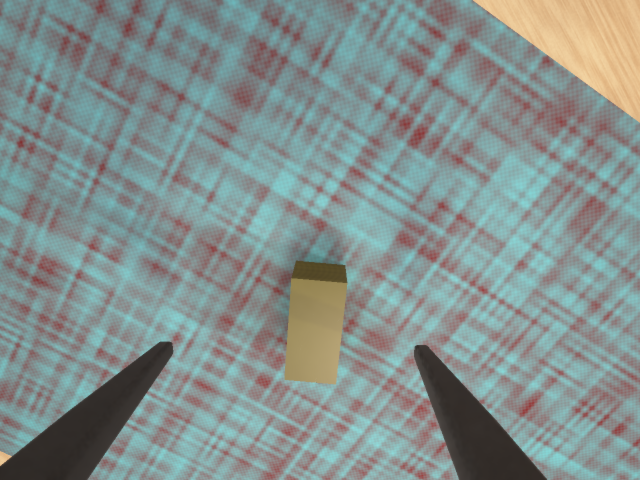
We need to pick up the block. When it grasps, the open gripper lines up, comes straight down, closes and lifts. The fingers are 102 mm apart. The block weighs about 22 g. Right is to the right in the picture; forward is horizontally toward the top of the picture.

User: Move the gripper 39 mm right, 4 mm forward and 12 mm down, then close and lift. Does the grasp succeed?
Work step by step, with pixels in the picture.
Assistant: Open fingertips: (268, 326) and (496, 329)
Their height above the table: 13 mm
Way in: clear.
The fingers overlap it by 9 mm from their tips.
Width at the pads: 23 mm
Once gripped, the pads press on it about 5° from head-on.
Weight: about 22 g
Center of mass: (315, 321), 2 mm horizontally from the middle of where it's gripped
The pads can hold that.
Answer: Yes.

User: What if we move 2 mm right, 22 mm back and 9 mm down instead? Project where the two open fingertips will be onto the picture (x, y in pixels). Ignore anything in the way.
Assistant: (189, 379) and (410, 383)

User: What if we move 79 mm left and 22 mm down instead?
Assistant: (31, 320) and (239, 323)
